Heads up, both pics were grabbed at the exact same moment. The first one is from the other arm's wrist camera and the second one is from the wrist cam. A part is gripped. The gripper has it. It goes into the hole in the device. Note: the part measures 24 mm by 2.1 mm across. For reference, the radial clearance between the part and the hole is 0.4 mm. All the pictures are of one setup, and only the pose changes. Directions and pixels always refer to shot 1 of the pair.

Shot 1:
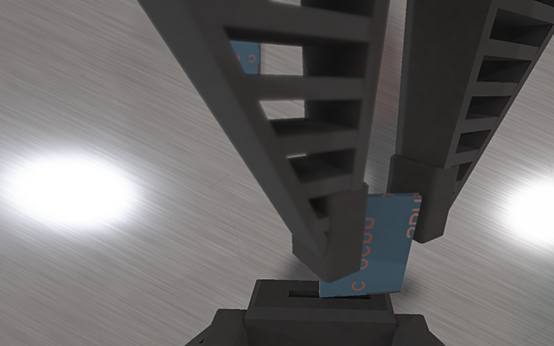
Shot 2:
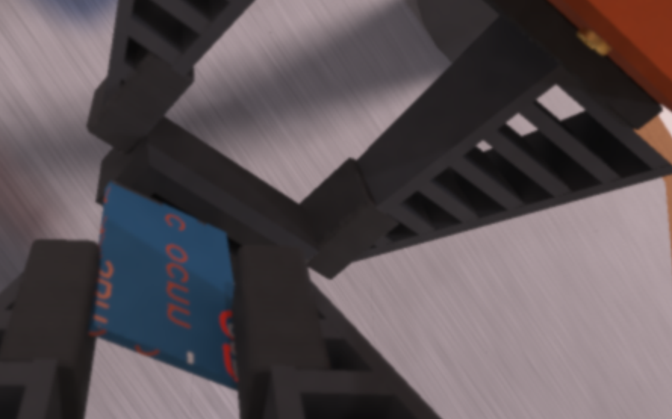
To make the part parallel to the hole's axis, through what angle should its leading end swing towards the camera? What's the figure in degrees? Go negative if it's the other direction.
1

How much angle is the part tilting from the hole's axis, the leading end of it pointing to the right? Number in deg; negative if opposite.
-1

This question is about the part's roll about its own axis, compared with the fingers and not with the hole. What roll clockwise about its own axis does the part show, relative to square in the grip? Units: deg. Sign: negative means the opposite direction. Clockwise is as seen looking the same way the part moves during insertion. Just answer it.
29

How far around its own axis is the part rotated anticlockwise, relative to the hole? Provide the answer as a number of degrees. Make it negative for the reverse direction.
7

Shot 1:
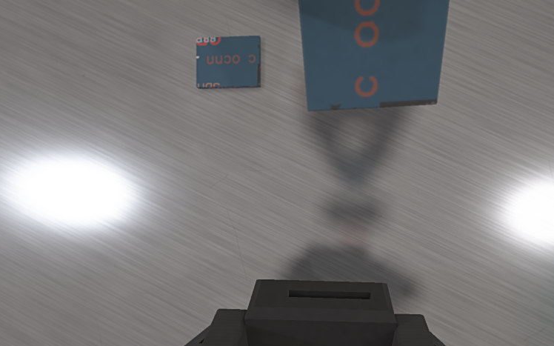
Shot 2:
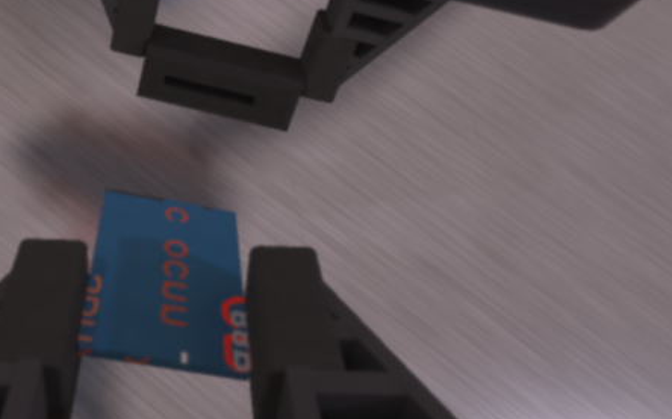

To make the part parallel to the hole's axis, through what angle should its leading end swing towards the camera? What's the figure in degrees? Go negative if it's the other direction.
1

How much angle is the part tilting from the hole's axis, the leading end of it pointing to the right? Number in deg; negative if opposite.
5

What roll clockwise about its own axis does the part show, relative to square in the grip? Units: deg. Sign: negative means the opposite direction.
11

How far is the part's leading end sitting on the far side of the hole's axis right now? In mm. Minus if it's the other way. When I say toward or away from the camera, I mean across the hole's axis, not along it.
-5.8

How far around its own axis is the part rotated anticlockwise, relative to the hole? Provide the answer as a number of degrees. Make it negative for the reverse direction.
-1

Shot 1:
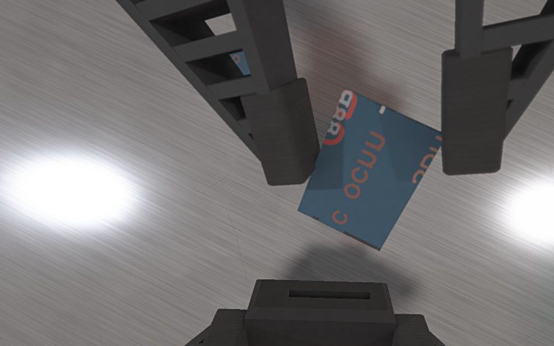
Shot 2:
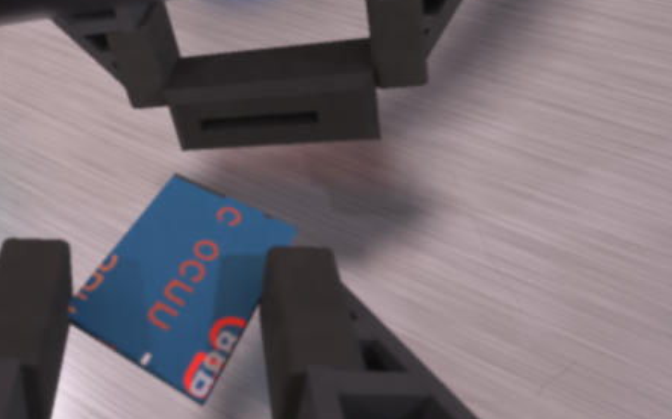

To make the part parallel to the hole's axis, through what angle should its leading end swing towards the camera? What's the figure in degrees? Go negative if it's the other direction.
-1

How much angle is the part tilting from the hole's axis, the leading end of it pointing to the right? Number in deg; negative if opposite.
-19

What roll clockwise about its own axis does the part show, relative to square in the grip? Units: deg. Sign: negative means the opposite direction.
-3

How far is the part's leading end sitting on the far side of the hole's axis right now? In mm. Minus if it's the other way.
1.2

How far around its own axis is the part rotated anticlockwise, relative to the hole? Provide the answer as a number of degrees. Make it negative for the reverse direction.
-16

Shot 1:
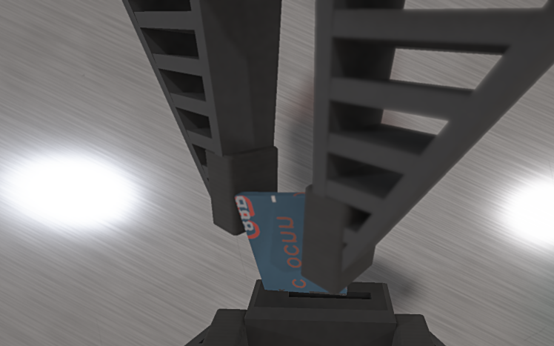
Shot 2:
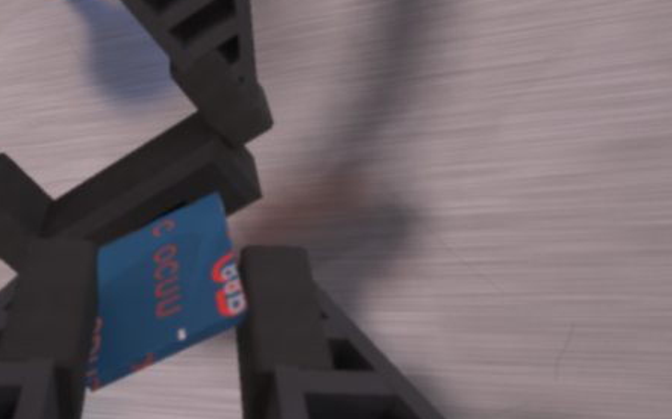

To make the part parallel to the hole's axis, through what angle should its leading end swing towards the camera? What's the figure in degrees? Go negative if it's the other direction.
5

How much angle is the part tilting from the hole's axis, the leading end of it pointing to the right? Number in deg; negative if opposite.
8

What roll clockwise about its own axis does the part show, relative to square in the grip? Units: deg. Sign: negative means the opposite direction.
-28

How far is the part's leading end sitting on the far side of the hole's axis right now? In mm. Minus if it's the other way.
-1.8

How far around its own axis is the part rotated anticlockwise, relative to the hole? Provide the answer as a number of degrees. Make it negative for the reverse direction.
-10

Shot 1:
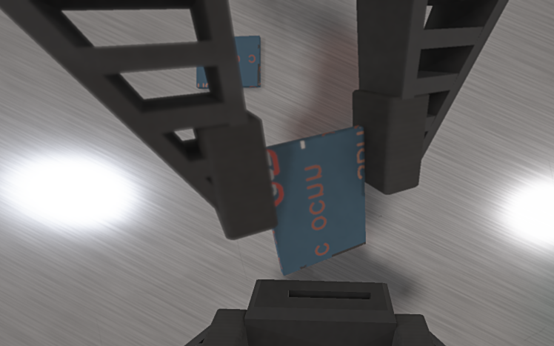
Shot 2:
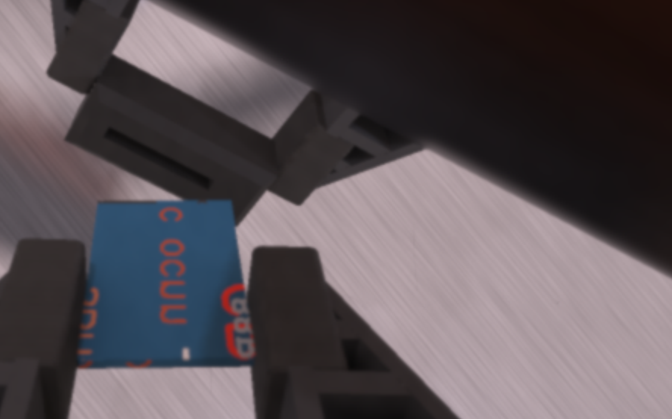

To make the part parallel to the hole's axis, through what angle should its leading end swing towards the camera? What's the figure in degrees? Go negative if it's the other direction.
2

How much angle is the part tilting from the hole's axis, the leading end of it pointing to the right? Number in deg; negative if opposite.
7

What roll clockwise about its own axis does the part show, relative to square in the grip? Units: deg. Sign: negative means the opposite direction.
0

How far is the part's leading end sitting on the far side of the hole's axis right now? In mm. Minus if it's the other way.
-2.9

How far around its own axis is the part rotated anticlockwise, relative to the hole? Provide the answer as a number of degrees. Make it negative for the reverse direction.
27
